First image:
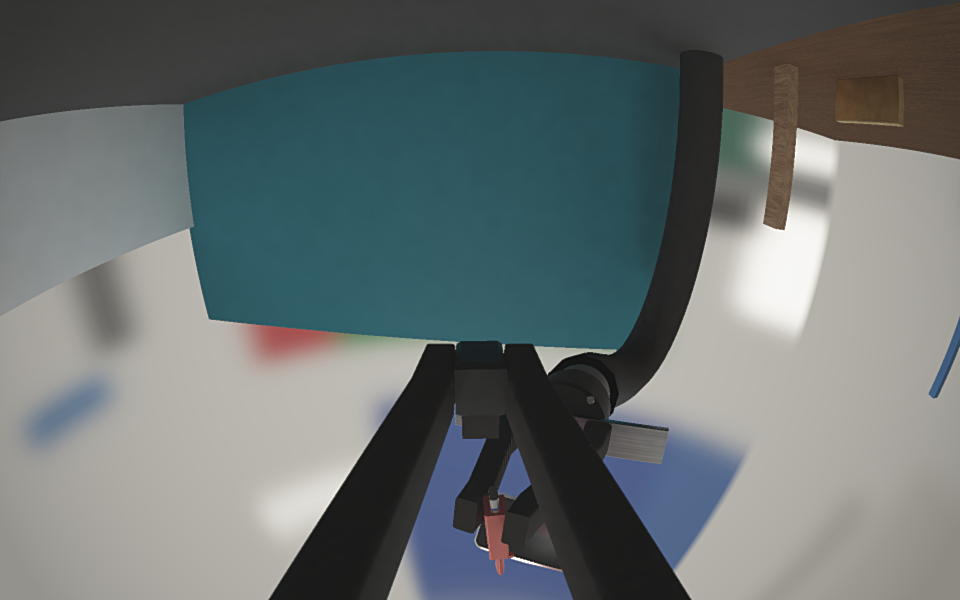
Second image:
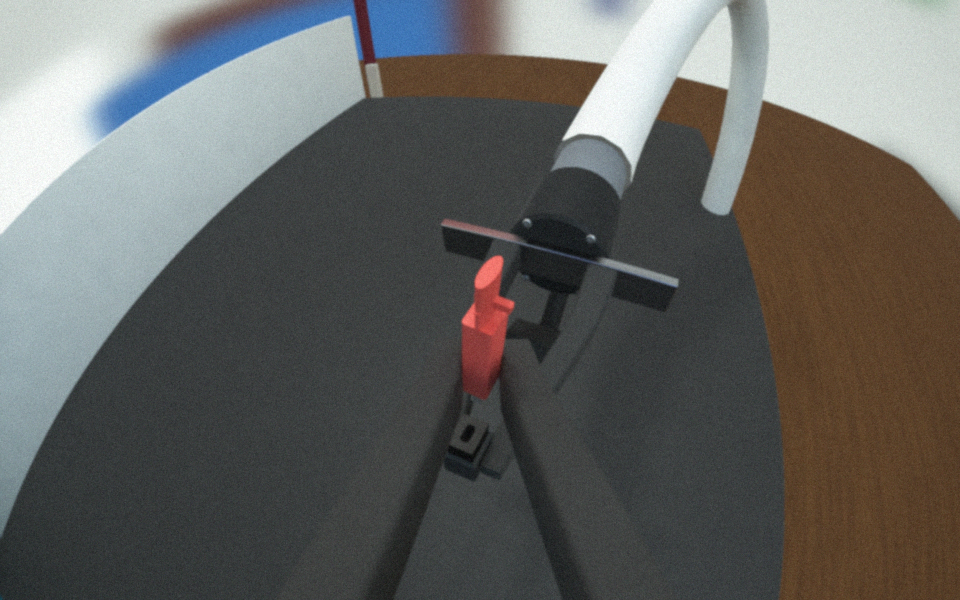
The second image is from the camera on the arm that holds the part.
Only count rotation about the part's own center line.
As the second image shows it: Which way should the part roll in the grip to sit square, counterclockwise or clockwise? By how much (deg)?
26° counterclockwise

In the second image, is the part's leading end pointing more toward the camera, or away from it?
Away

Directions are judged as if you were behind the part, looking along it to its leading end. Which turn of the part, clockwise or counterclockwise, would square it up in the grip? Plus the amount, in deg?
26° counterclockwise

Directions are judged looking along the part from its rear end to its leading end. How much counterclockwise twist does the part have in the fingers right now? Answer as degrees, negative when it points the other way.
-26
